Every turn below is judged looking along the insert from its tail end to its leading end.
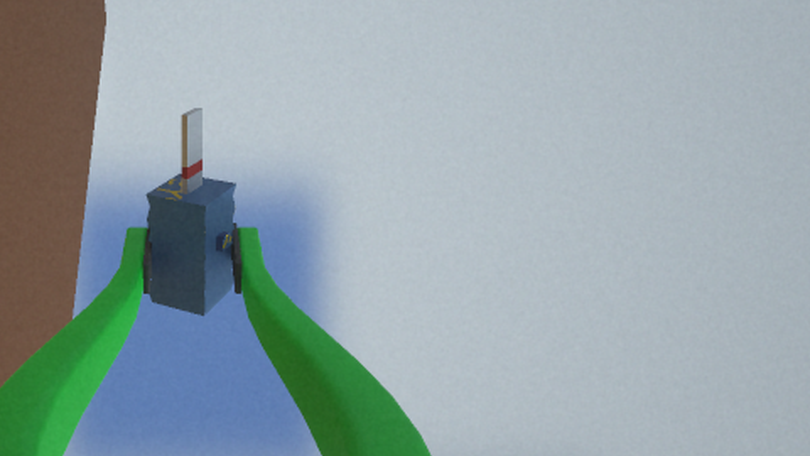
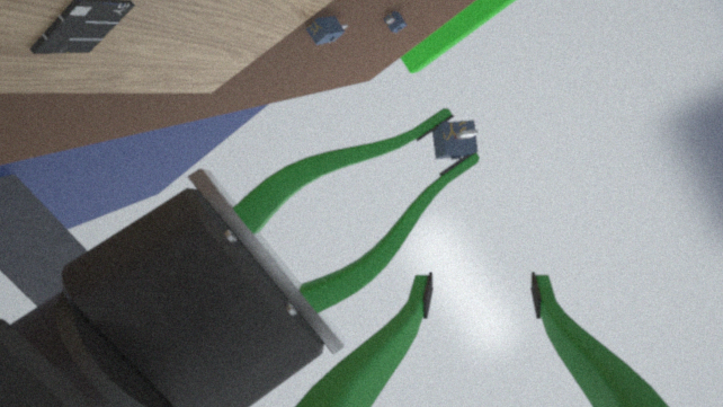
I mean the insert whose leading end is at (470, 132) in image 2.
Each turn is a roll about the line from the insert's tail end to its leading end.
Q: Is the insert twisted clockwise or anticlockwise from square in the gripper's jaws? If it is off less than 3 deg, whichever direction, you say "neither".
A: Anticlockwise
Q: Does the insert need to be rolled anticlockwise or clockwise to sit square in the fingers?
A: Clockwise
